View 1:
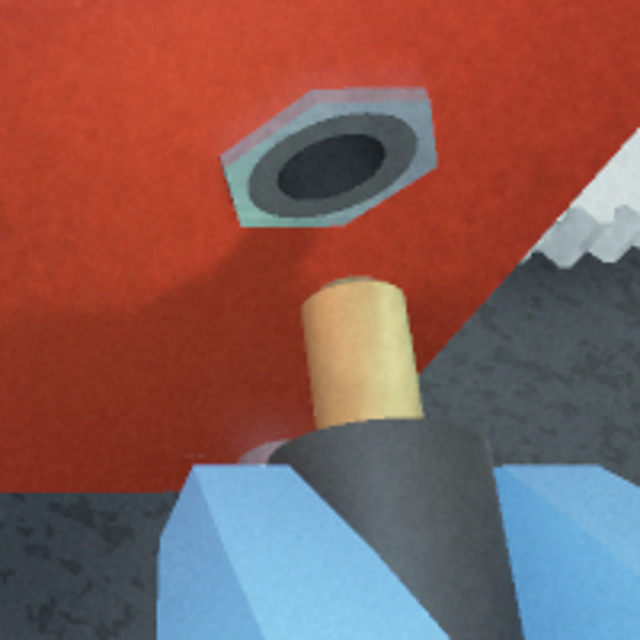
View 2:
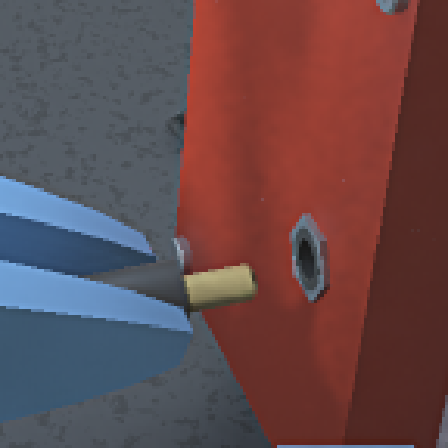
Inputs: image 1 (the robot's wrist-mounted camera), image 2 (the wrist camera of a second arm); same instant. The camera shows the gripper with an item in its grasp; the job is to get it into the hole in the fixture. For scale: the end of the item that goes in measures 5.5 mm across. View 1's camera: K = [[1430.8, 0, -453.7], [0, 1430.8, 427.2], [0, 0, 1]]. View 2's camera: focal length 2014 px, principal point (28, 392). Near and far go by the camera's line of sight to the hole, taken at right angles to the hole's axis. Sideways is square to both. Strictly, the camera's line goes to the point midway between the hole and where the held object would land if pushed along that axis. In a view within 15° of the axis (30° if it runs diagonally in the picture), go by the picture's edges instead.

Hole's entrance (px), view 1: (330, 167)
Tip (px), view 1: (350, 292)
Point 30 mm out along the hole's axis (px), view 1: (498, 609)
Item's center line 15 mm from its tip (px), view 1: (383, 523)
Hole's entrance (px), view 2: (307, 259)
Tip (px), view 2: (254, 280)
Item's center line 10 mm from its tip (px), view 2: (187, 294)
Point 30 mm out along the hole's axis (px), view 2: (110, 291)
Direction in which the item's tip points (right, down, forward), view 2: [0.98, -0.20, 0.04]
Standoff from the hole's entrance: 7.8 mm
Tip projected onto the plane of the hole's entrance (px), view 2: (305, 272)
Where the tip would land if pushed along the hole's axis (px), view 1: (313, 194)
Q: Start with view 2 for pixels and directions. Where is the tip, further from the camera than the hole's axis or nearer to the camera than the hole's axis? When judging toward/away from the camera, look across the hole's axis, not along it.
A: Further
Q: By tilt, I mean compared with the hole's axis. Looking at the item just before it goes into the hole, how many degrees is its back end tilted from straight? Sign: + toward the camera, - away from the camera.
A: -9°
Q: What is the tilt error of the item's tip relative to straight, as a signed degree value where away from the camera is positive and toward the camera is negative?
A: -9°
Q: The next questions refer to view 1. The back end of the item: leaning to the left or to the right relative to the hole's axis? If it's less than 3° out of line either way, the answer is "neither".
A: Left
